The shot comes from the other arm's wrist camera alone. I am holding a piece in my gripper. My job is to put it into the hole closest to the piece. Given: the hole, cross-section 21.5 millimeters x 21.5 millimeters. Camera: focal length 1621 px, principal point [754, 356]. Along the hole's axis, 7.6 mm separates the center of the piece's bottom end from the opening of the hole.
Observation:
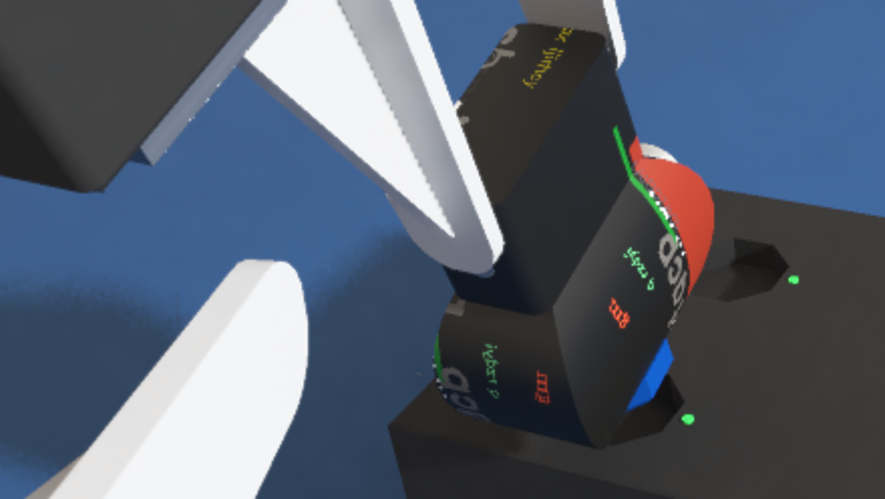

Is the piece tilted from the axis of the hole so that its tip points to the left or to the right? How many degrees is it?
right, 8°
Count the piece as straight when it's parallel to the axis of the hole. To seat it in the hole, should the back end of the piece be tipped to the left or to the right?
right
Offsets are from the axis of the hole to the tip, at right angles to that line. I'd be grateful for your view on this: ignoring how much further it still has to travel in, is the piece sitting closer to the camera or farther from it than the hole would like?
closer
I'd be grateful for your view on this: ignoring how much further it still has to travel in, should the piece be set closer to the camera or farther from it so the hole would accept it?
farther
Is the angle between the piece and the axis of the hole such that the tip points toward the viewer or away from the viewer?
away
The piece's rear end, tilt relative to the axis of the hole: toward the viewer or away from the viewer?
toward
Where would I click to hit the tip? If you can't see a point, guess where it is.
[615, 379]
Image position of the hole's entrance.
[619, 404]
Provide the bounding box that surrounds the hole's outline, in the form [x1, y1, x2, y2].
[556, 366, 682, 444]
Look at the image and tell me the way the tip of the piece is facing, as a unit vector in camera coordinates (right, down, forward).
[0.18, 0.62, 0.77]
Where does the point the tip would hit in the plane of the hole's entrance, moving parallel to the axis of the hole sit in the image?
[620, 413]
